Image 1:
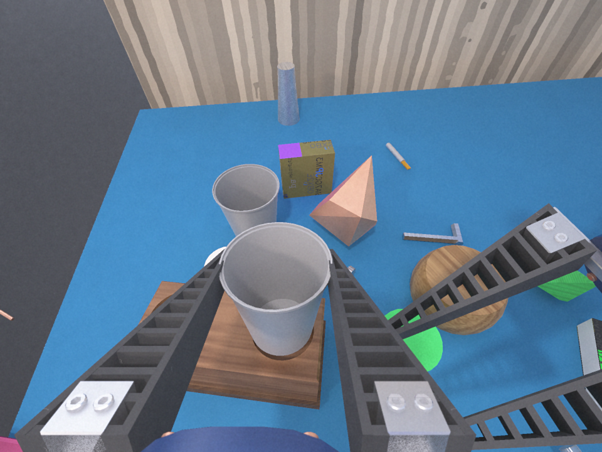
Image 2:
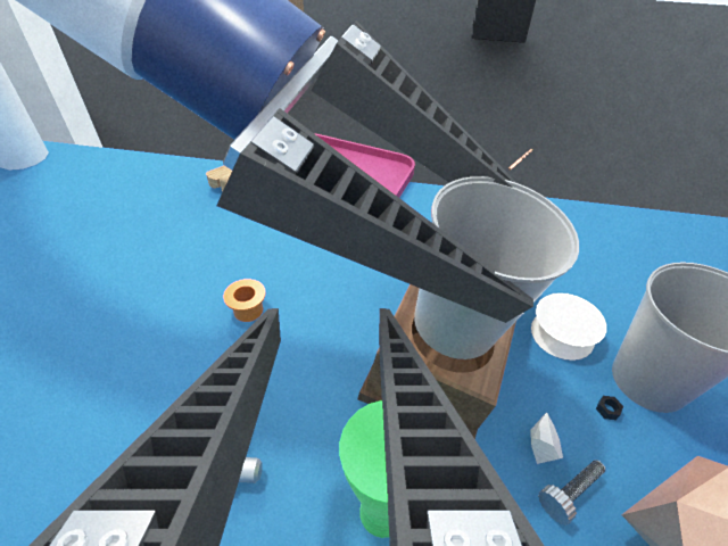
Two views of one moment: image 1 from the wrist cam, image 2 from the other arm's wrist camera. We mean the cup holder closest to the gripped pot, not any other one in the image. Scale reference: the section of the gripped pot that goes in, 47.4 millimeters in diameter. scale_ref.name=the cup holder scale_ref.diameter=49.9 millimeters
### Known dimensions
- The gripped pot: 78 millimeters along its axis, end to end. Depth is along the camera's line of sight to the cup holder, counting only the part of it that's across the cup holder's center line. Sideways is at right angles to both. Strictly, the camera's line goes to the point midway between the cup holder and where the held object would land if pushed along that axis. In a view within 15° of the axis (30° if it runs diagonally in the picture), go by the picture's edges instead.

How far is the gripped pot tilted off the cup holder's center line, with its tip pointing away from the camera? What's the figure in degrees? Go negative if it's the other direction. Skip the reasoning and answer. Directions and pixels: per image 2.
0.0
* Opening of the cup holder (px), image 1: [282, 329]
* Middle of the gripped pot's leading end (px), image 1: [281, 325]
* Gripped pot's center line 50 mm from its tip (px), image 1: [278, 287]
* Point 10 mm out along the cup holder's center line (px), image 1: [282, 322]
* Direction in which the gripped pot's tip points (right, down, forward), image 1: [0.00, 0.72, 0.70]
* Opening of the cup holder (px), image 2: [453, 335]
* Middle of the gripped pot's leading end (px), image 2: [454, 323]
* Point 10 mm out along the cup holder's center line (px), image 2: [458, 325]
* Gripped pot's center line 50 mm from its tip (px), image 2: [484, 264]
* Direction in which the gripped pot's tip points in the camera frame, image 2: [-0.15, 0.66, 0.74]
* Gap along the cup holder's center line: 10.6 mm
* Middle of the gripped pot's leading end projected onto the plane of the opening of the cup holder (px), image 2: [449, 333]
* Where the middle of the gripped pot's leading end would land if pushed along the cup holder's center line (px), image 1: [282, 331]
